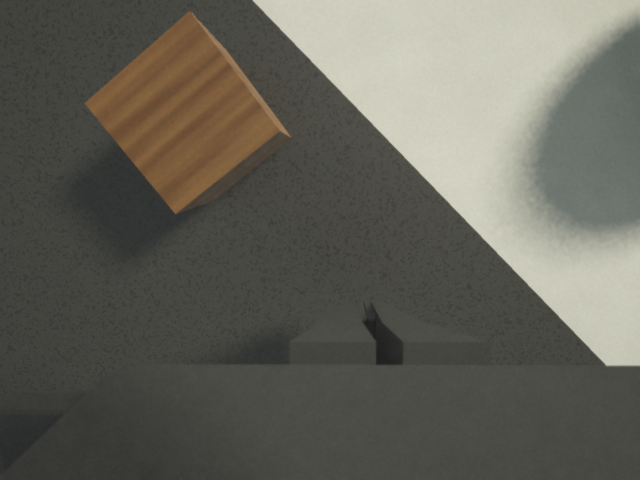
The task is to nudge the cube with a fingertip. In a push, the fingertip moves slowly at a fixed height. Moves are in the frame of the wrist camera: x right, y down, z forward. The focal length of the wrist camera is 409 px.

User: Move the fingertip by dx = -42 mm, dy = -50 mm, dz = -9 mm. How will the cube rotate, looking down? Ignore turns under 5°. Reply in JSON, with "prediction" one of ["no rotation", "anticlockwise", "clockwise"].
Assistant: {"prediction": "no rotation"}

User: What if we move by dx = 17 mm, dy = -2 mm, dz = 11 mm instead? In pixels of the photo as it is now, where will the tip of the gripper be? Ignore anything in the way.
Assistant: (412, 313)

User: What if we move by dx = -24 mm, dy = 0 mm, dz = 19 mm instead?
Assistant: (288, 314)
